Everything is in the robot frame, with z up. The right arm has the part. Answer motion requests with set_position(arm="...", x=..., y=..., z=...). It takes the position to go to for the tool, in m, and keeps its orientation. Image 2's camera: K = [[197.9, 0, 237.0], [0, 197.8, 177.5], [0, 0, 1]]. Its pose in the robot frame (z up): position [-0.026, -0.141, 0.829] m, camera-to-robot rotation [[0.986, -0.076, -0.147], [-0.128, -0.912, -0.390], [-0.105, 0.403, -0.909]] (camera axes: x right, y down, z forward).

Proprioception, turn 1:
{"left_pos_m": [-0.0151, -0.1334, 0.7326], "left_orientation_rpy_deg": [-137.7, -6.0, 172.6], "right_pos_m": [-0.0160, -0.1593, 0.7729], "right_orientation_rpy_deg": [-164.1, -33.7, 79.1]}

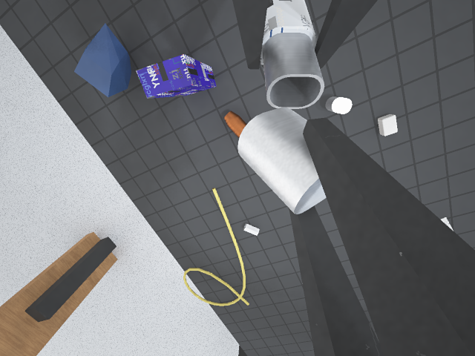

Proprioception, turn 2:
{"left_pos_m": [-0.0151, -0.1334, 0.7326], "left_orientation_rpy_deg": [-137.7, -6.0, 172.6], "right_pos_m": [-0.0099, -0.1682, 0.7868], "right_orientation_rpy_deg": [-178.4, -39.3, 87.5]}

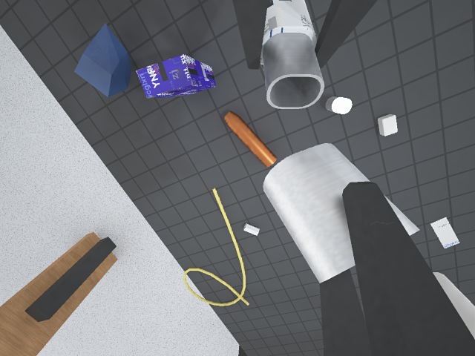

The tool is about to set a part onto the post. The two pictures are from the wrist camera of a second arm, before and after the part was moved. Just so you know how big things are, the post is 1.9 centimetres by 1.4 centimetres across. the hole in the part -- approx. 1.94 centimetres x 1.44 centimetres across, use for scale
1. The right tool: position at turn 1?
[-0.0160, -0.1593, 0.7729]
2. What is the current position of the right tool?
[-0.0099, -0.1682, 0.7868]
